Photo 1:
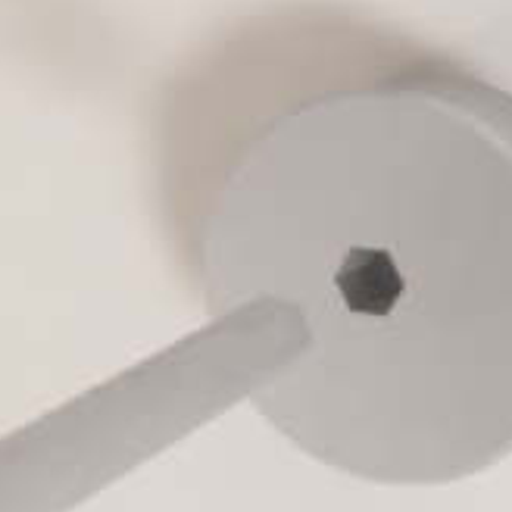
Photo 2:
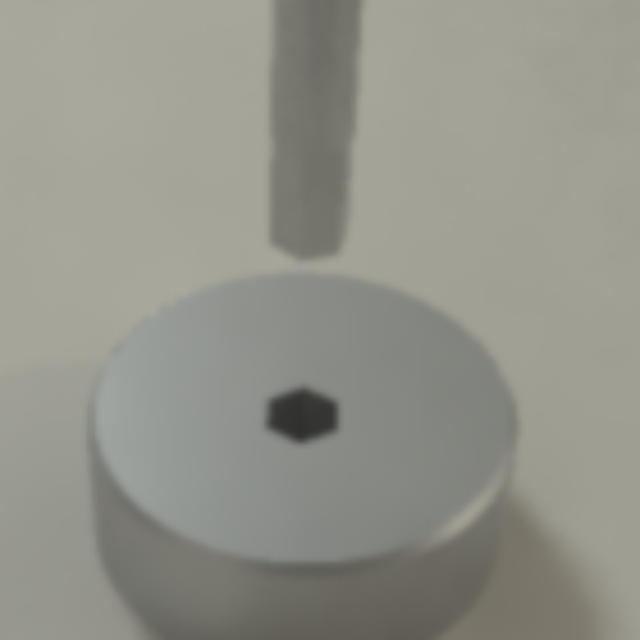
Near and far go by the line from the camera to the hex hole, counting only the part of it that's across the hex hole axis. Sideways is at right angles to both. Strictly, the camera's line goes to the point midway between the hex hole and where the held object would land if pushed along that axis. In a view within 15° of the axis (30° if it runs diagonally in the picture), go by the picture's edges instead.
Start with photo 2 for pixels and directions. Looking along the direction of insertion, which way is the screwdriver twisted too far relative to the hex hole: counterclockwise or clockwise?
clockwise
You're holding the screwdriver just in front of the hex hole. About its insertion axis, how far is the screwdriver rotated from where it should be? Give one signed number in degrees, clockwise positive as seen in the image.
+11°
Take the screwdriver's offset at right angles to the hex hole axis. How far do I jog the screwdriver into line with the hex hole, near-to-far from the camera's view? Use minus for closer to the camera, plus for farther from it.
-1 mm
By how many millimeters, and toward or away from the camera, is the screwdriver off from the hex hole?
1 mm away from the camera.
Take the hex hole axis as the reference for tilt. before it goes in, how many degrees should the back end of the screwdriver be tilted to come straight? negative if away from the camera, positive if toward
+5°
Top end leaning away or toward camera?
away
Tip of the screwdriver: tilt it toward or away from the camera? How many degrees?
Away, 5°
